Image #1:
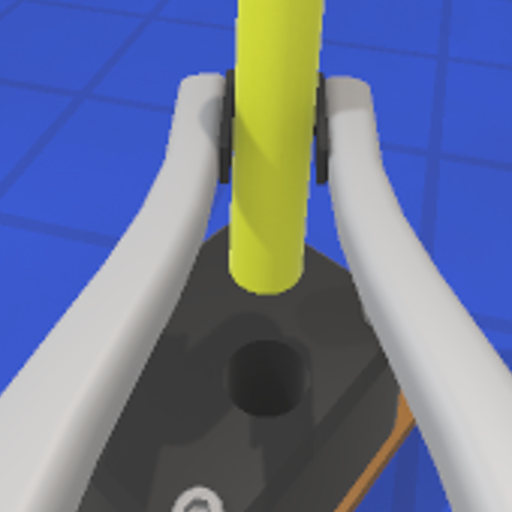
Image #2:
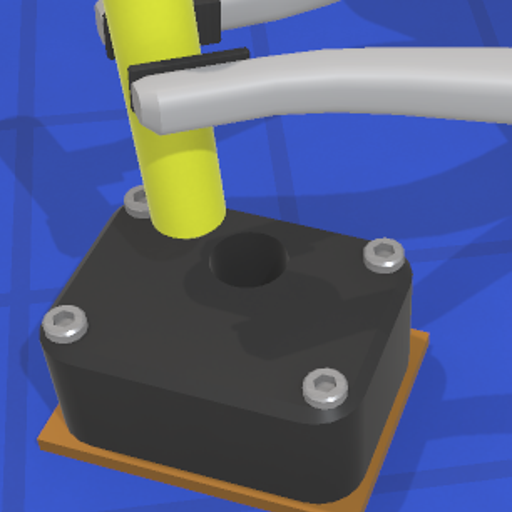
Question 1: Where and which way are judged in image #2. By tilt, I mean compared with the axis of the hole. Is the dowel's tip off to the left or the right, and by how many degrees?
The right, 2°
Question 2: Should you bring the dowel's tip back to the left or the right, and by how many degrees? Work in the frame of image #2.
The left, 2°
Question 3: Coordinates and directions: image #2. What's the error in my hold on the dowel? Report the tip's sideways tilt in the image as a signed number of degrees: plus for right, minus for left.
2°
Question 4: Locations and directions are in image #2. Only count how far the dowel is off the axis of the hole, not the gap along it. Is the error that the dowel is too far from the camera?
No
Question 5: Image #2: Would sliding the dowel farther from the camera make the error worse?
No
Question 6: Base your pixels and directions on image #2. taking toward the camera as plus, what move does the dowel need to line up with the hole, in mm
-2 mm
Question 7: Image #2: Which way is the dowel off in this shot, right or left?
It's off to the left.
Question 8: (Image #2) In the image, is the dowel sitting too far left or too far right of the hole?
Left
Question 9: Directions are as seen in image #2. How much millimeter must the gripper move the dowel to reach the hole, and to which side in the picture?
9 mm to the right
